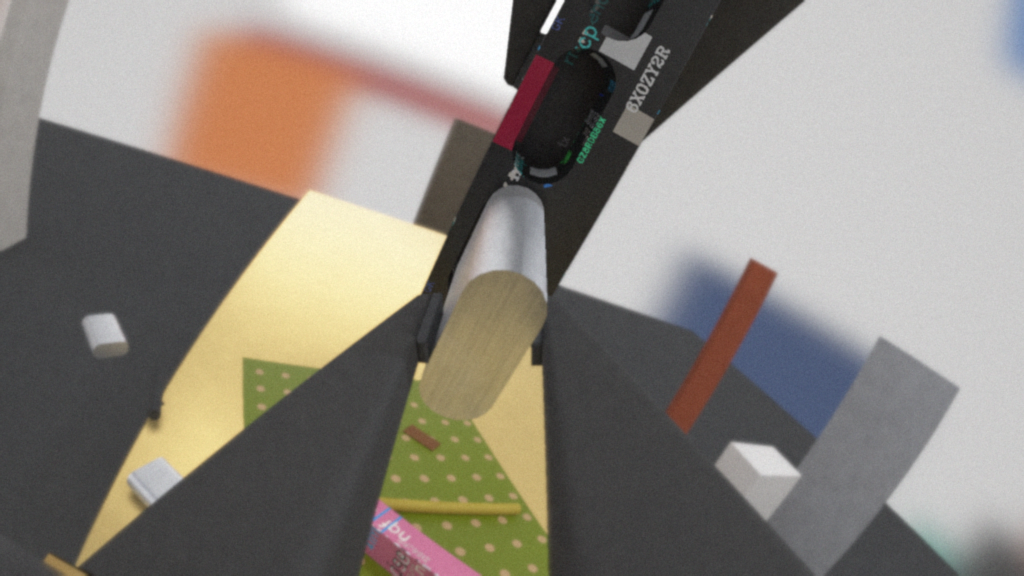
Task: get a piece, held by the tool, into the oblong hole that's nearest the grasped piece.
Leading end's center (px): (497, 246)
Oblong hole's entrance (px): (491, 254)
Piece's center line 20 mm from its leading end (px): (491, 281)
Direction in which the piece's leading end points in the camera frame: [0.05, -0.48, 0.87]
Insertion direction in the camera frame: [0.04, -0.44, 0.90]
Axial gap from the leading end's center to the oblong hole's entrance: 2 mm
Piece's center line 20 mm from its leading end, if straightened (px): (491, 277)
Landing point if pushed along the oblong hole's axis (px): (498, 244)
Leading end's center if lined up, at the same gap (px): (491, 257)
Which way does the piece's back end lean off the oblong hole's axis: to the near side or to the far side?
Far side
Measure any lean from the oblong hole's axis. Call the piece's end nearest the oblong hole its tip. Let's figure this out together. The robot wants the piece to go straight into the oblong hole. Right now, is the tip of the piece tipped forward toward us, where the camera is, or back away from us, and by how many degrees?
Forward toward us, 2.9 degrees.
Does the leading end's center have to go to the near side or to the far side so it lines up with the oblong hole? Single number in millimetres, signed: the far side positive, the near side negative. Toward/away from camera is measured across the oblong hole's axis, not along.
3
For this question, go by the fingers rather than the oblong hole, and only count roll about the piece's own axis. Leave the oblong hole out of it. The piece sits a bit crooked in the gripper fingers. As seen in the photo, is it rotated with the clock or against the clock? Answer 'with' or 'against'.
with
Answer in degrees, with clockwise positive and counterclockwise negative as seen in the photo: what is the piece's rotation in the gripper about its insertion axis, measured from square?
+25.1°
